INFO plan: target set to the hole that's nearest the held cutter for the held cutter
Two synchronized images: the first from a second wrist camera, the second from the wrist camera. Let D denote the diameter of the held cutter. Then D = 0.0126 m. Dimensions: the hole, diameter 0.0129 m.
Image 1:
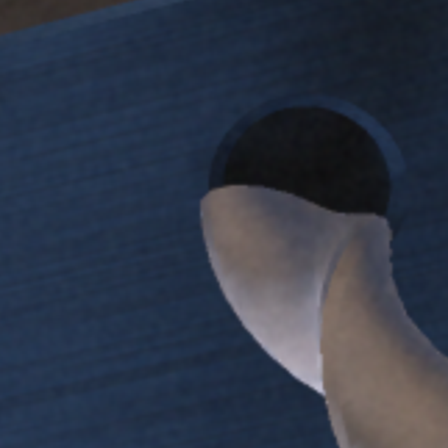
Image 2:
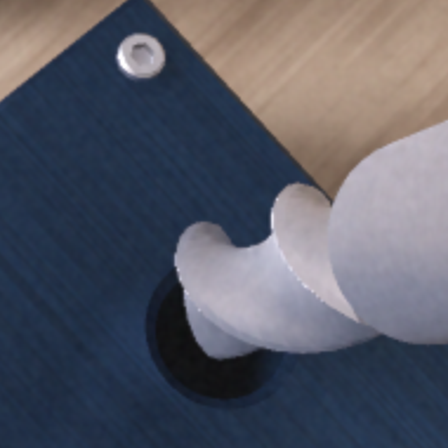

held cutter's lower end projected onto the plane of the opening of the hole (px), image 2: (196, 310)
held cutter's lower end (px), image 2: (213, 290)
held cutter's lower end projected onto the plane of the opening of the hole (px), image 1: (269, 206)

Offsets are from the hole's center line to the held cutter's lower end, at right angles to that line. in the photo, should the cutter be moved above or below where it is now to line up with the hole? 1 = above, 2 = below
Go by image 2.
2

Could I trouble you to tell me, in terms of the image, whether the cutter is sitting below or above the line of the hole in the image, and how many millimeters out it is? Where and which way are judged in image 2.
Above, 2 mm

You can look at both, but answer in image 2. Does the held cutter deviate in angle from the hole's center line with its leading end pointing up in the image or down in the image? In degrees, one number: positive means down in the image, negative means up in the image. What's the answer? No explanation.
-12

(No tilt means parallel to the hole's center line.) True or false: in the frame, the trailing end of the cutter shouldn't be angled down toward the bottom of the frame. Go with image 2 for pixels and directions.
True
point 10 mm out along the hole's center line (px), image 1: (321, 217)
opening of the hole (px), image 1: (307, 188)
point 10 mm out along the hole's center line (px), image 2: (250, 304)
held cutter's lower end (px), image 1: (277, 227)
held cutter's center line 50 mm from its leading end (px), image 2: (390, 249)
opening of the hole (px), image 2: (224, 330)
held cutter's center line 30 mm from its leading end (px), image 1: (407, 384)
